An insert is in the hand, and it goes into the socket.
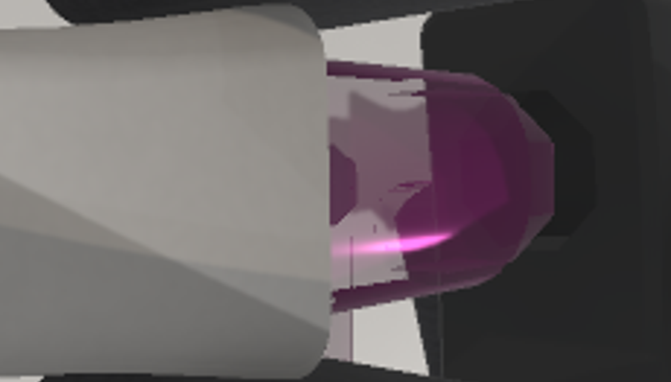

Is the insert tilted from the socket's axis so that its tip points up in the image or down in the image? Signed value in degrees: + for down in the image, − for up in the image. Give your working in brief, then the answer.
Tip at (488, 178)
30 mm back along its center line: (239, 189)
If it were straight, that would be at (242, 229)
The difference has a component of 39.9 px up in the image
At about 15.17 px/mm, that's 39.9 / 15.17 = 2.6 mm
Its rear end leans asin(2.6 / 30) = 5° that way, so its tip points down in the image
Final answer: 5
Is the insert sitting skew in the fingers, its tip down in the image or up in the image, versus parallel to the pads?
Up
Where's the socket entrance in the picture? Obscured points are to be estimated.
(525, 171)
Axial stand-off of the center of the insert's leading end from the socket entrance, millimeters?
6.6 mm
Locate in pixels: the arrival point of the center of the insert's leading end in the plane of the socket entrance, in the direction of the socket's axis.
(523, 170)
